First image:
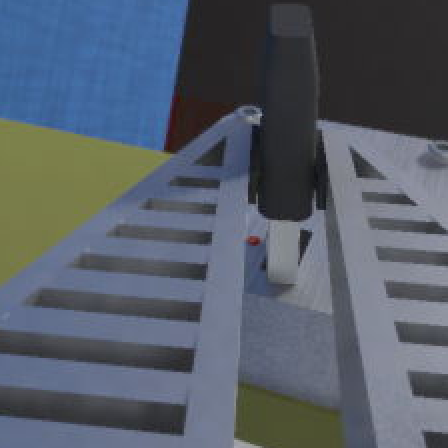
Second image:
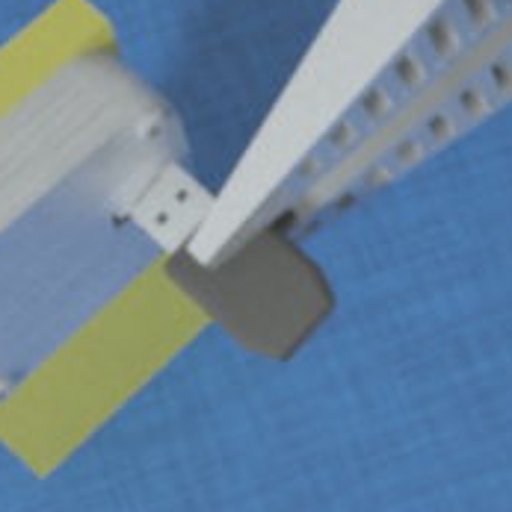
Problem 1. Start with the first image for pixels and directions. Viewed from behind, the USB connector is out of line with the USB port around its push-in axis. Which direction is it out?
Counterclockwise

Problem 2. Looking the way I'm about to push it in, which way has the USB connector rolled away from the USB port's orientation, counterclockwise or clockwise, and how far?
Counterclockwise, 16°.

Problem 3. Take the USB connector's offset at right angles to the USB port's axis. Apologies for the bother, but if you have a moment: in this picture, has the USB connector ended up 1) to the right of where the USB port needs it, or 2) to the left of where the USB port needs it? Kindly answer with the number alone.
2

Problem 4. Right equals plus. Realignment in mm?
0.8 mm

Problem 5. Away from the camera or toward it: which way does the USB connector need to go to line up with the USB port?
away
